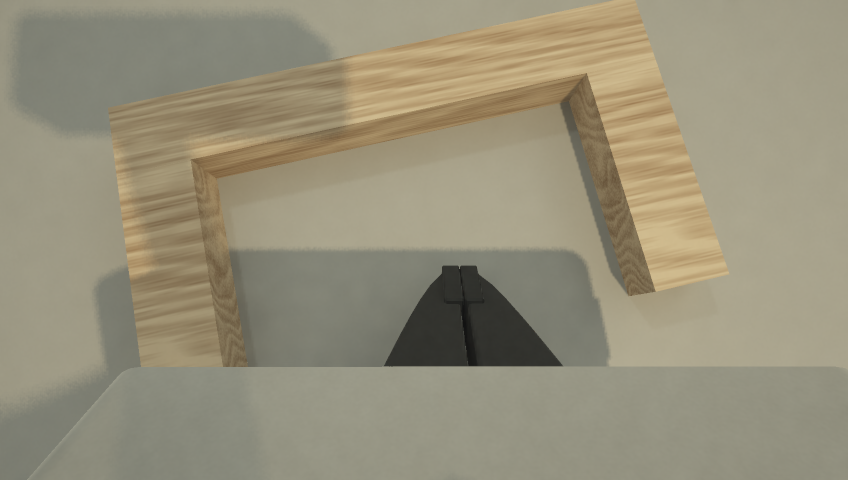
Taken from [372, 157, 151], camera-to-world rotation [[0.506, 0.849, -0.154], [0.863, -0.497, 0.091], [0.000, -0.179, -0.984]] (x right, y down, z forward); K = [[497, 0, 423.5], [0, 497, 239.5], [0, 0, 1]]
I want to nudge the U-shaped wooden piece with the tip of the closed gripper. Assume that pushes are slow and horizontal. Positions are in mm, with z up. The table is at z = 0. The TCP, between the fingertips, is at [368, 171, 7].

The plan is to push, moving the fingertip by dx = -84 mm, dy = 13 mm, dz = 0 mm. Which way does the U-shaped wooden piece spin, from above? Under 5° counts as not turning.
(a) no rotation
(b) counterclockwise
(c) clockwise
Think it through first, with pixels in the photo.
The push goes from [458, 292] to [355, 41].
In the photo, it goes mostly up.
The center of mass is at [400, 155].
The push's line passes through the center of mass.
Pushing up, through the center of mass, slides it with almost no turn.
Answer: a
